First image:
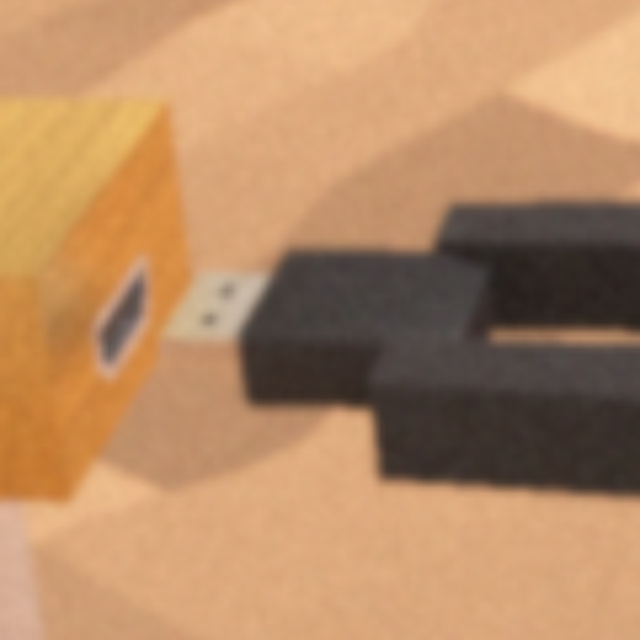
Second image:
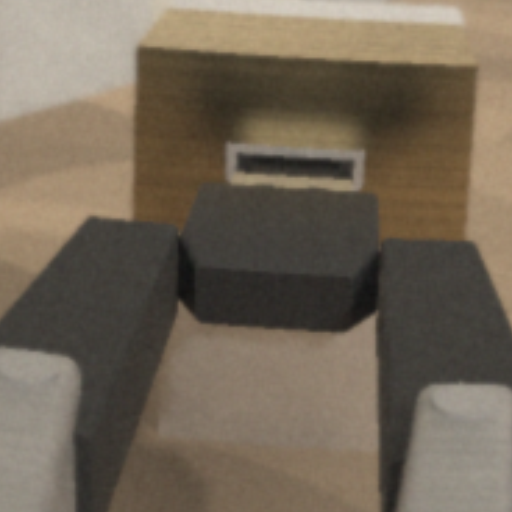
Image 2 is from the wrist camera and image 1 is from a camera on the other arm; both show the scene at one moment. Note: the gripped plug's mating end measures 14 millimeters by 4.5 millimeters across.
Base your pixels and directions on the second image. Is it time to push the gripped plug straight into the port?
Yes. It's lined up and straight, so guide it straight in.
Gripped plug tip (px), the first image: x=180, y=323
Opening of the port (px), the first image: x=123, y=321
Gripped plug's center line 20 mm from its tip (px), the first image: x=369, y=327
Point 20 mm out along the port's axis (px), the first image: x=310, y=324
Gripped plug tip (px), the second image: x=292, y=193
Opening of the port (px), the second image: x=294, y=175
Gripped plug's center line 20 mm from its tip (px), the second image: x=281, y=256
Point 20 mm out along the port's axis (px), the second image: x=284, y=233
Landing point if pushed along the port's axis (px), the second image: x=295, y=177
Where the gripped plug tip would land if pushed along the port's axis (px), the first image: x=124, y=322
